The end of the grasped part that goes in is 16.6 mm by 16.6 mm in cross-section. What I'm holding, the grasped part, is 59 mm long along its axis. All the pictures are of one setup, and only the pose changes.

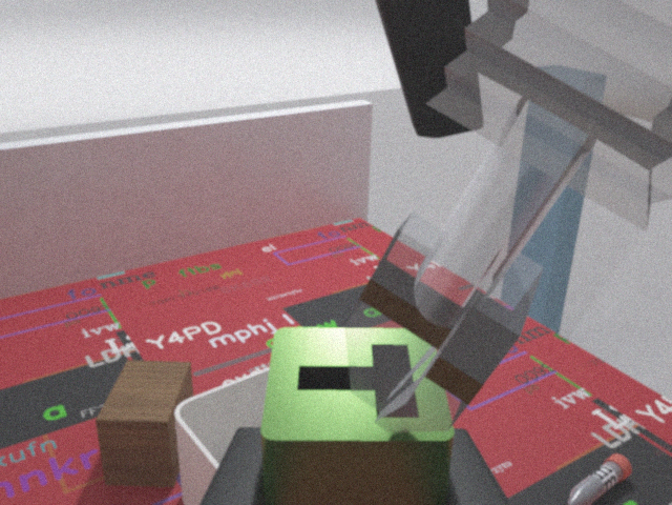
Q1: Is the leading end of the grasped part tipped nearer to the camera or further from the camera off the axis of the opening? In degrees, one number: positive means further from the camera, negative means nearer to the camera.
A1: +7
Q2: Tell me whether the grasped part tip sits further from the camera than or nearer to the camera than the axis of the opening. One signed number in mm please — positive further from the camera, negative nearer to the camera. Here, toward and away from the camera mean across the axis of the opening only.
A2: -9
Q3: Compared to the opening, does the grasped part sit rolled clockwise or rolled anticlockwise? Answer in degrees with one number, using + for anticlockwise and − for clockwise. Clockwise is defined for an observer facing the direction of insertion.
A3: -24
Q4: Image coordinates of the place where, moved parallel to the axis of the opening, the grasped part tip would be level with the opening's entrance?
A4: [374, 420]
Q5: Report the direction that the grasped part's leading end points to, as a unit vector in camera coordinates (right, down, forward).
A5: [-0.38, 0.76, 0.53]

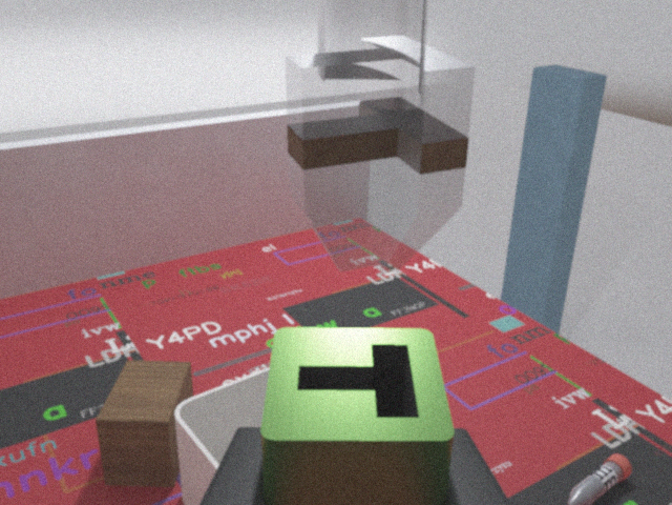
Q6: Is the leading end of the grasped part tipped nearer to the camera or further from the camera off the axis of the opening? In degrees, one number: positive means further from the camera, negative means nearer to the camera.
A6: +1
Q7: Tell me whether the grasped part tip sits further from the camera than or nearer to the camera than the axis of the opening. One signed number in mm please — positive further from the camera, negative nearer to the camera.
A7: -5
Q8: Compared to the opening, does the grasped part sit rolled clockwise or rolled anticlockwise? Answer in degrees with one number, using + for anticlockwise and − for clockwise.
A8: +21
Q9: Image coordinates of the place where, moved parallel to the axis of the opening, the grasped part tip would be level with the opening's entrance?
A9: [358, 401]
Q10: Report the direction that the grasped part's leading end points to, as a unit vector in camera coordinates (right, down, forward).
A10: [0.00, 0.88, 0.47]

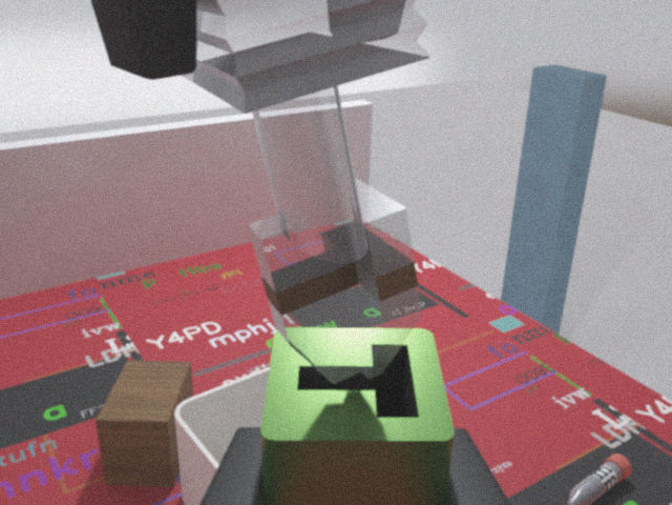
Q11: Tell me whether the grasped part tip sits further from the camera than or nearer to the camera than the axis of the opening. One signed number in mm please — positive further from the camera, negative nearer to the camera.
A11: -2
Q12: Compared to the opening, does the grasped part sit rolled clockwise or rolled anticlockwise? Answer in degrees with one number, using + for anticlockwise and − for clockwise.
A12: +25
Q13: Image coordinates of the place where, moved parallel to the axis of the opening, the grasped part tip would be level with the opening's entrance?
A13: [350, 385]
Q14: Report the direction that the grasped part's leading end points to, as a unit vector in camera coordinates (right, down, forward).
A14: [0.18, 0.88, 0.45]

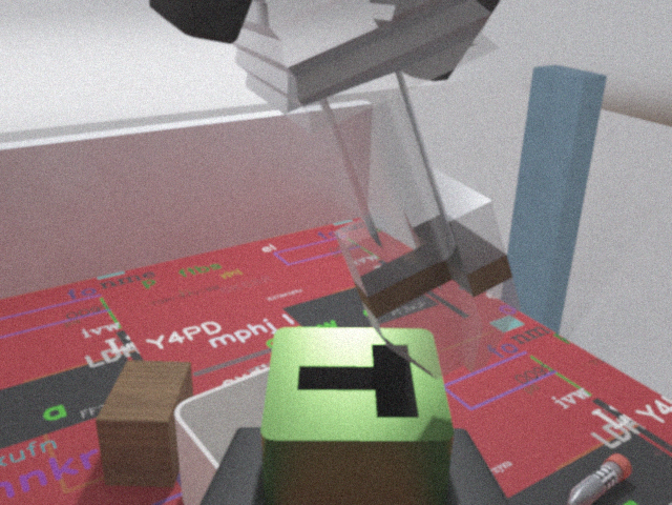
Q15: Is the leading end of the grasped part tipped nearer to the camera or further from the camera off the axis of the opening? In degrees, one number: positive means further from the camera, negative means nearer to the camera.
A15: +3
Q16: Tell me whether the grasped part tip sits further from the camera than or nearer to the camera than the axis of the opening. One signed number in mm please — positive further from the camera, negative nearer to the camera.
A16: 0
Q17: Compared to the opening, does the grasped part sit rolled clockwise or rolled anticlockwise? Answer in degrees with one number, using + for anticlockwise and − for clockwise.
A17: +19
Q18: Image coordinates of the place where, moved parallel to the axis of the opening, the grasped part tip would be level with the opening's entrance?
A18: [451, 388]
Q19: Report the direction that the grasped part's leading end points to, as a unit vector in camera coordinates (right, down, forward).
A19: [0.33, 0.83, 0.44]

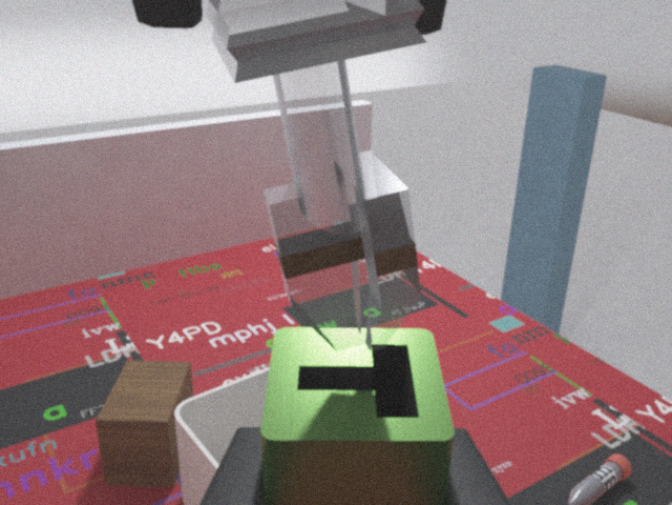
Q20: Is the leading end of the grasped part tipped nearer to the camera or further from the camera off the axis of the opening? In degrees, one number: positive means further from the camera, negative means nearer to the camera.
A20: 0
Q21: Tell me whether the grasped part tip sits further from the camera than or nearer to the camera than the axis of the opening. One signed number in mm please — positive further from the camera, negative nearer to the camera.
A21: +3
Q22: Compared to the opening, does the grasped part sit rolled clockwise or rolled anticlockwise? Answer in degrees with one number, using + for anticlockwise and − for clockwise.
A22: +14
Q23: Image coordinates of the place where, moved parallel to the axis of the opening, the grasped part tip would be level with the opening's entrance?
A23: [355, 364]
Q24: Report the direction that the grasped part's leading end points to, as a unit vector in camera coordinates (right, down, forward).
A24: [0.15, 0.88, 0.45]

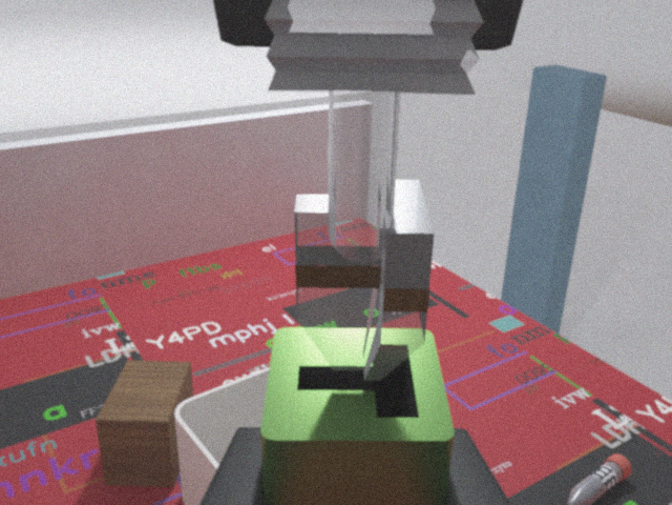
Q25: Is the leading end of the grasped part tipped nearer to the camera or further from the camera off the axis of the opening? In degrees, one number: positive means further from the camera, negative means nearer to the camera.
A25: 0
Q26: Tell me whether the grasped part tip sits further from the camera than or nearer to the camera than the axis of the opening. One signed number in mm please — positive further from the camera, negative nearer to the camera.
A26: 0
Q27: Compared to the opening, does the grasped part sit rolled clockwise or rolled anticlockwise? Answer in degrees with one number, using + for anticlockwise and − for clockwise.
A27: 0
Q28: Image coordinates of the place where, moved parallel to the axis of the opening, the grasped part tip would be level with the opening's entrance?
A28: [355, 377]
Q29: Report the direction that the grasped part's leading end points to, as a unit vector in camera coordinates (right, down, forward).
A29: [-0.02, 0.89, 0.46]

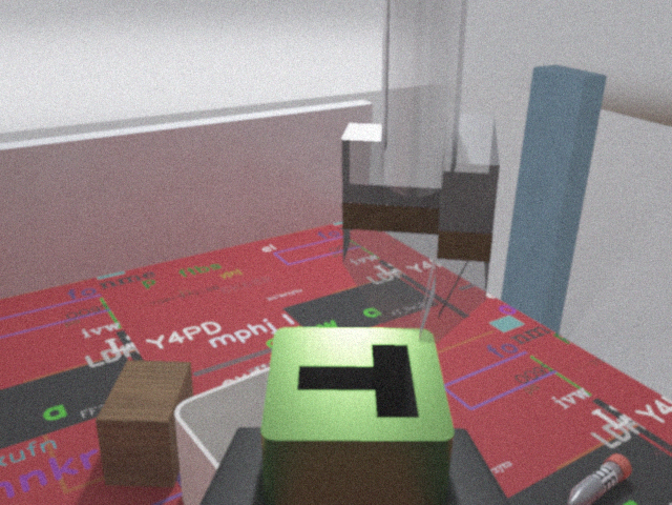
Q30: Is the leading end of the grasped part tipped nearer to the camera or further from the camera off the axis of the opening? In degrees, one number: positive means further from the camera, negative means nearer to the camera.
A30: +1
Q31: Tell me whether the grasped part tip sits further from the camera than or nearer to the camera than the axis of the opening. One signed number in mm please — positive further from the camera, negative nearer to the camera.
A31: -6
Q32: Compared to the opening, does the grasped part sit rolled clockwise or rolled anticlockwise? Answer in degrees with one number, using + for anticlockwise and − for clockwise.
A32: -10
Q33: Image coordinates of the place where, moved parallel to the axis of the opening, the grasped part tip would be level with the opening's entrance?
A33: [405, 410]
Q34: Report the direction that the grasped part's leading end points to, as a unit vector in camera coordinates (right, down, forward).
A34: [0.01, 0.88, 0.47]

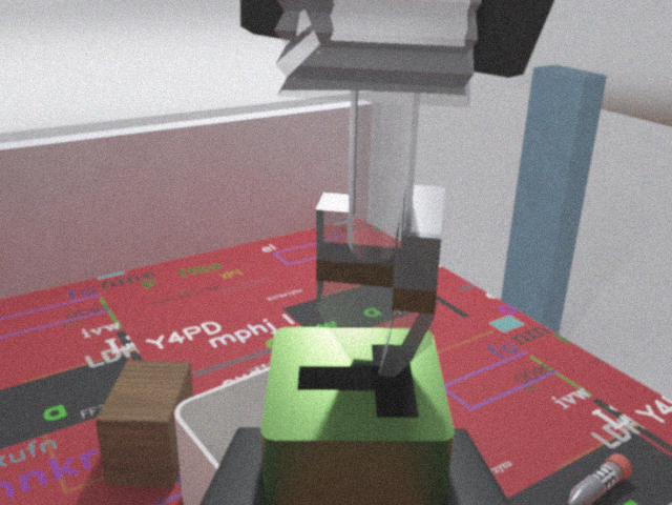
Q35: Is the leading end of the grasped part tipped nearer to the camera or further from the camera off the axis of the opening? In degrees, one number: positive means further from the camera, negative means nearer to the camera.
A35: 0
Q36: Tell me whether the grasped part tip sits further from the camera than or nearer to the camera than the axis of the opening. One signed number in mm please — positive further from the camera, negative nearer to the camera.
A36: +4
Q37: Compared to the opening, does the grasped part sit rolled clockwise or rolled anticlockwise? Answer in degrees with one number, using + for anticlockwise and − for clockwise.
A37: -10
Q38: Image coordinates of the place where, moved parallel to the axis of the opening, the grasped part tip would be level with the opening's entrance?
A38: [374, 362]
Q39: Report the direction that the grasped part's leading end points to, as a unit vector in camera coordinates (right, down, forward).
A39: [-0.02, 0.89, 0.46]
